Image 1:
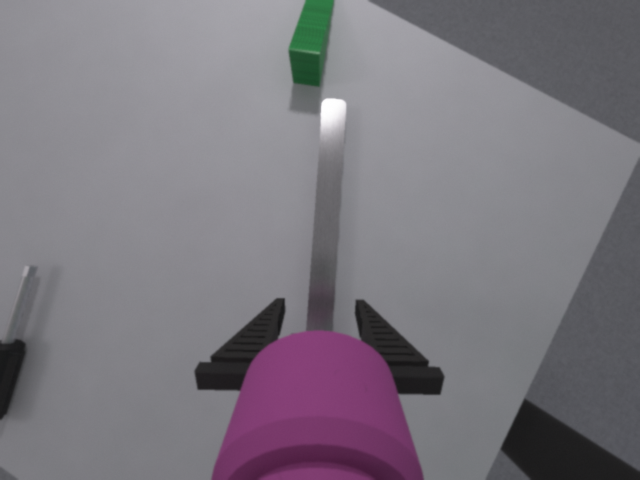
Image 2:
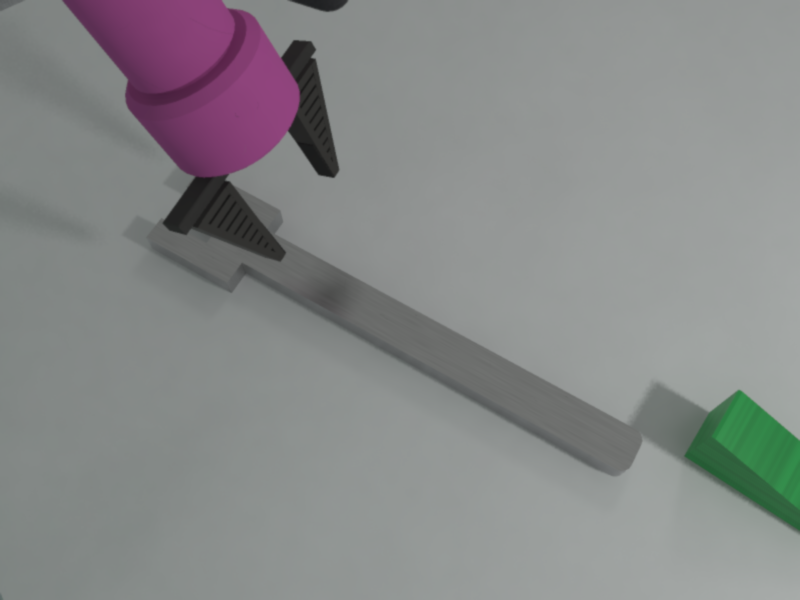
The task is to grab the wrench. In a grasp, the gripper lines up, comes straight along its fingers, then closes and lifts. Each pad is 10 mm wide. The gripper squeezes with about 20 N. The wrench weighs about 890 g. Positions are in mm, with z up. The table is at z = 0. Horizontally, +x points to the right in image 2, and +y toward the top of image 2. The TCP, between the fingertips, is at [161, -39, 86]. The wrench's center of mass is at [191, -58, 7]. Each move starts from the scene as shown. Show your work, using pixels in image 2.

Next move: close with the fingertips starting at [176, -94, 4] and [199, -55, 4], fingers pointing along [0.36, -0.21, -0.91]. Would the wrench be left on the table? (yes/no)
Open fingertips: [340, 377] and [383, 310]
Their height above the table: 4 mm
Way in: a finger hits the wrench at [371, 288].
Answer: yes

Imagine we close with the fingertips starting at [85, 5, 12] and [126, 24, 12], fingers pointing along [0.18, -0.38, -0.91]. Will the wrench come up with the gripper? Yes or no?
Open fingertips: [186, 209] and [259, 180]
Their height above the table: 12 mm
Way in: clear.
The fingers overlap it by 5 mm from their tips.
They meet a corner or a slope.
That's too steep for friction to hold.
Answer: No

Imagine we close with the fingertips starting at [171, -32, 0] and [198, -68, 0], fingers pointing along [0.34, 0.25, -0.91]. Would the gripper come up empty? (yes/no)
Open fingertips: [336, 275] and [381, 335]
Their height above the table: 0 mm
Way in: a finger hits the wrench at [313, 271].
Answer: yes

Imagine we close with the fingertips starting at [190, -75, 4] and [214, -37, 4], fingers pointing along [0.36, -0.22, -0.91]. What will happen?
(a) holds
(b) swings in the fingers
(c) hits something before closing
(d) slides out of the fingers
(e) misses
Open fingertips: [368, 344] and [410, 281]
Their height above the table: 4 mm
Way in: clear.
The fingers overlap it by 14 mm from their tips.
Width at the pads: 24 mm
Once gripped, the pads press on it head-on.
Weight: about 890 g
Center of mass: [370, 314]
The pads can hold that.
Answer: a

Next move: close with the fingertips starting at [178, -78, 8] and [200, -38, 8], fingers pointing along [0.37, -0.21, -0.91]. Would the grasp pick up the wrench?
Open fingertips: [345, 346] and [386, 280]
Their height above the table: 8 mm
Way in: clear.
The fingers overlap it by 9 mm from their tips.
Width at the pads: 23 mm
Once gripped, the pads press on it head-on.
Weight: about 890 g
Center of mass: [370, 314]
The pads can hold that.
Answer: Yes

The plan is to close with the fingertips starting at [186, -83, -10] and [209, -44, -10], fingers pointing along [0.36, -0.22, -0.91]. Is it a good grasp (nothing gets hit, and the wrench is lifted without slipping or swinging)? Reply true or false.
Open fingertips: [361, 366] and [402, 303]
Their height above the table: -10 mm
Way in: a finger hits the table at [392, 283].
Answer: false
